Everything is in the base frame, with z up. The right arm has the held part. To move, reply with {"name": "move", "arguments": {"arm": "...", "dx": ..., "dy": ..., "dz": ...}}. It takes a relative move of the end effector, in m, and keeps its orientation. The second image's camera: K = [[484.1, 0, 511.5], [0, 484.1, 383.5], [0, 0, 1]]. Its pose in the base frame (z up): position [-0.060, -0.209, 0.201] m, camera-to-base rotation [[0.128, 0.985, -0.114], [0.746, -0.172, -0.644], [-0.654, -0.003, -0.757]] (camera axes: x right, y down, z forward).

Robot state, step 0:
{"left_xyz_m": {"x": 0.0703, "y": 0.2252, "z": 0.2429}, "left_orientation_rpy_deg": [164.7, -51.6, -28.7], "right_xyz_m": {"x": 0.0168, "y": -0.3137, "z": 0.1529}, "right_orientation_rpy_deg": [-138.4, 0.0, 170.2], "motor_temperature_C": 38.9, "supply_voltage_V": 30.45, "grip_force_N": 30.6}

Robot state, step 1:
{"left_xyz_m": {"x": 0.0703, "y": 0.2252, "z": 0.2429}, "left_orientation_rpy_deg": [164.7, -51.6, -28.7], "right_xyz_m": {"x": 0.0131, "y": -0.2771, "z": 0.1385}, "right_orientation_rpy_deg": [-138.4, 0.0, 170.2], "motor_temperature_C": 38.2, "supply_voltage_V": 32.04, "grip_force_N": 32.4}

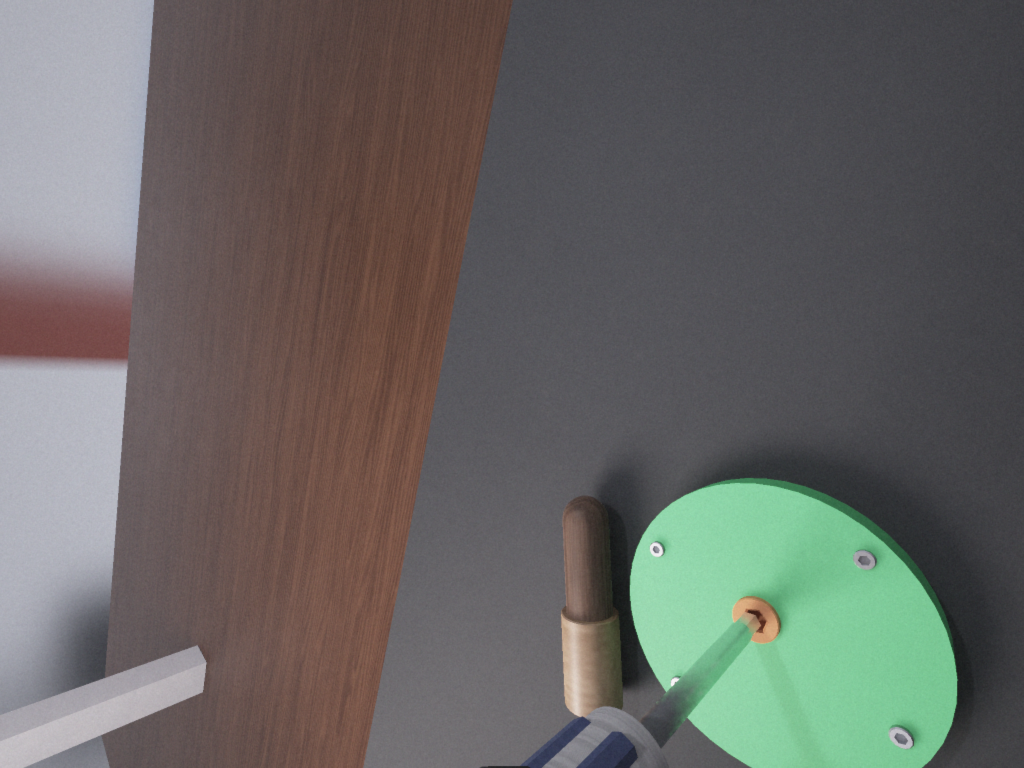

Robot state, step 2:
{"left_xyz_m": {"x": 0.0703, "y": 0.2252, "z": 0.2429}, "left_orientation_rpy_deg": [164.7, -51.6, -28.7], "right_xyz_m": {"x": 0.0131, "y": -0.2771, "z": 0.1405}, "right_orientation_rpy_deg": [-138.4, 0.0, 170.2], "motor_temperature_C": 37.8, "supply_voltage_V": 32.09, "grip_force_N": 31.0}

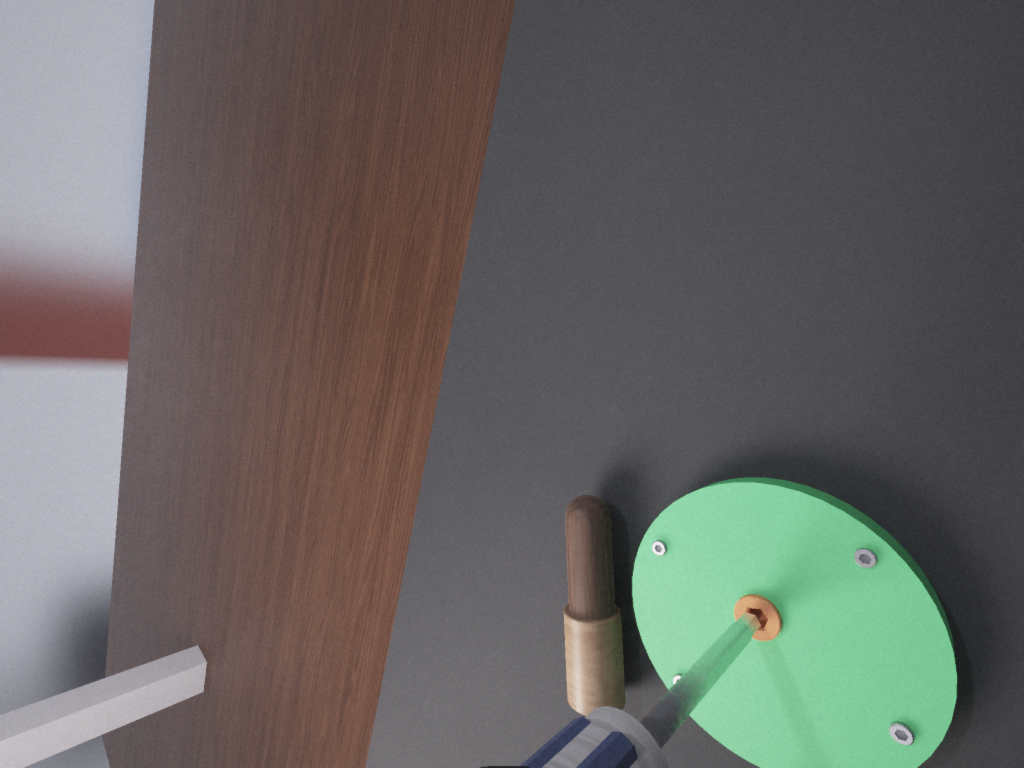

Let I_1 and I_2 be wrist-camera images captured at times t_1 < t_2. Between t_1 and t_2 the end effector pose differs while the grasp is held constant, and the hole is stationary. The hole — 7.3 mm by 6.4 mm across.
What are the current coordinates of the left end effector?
{"x": 0.0703, "y": 0.2252, "z": 0.2429}
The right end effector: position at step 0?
{"x": 0.0168, "y": -0.3137, "z": 0.1529}
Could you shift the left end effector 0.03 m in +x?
{"name": "move", "arguments": {"arm": "left", "dx": 0.0300, "dy": 0.0000, "dz": 0.0000}}
